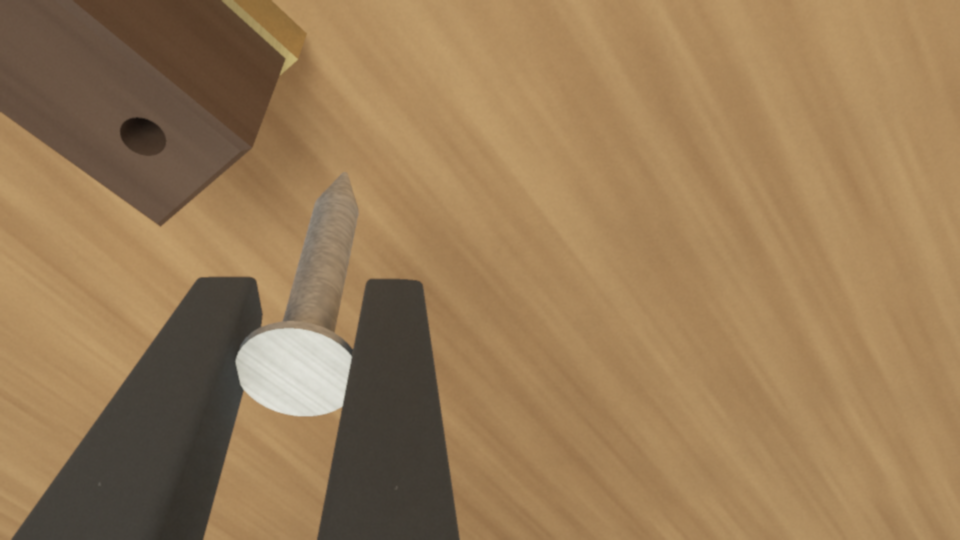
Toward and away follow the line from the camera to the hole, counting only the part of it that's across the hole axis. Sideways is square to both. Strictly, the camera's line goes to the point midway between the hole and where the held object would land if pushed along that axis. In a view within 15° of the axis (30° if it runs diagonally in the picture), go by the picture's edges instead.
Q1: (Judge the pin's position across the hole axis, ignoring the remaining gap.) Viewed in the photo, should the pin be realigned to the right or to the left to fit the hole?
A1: Left
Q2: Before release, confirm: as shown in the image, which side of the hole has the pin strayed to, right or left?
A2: Right
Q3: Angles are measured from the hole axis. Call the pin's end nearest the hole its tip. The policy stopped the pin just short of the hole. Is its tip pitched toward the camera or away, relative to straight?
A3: Its tip is pitched away from the camera.
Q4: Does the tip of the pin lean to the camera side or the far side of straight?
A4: It leans to the far side, by 2°.
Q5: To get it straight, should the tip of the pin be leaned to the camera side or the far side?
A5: Lean it 2° to the camera side.
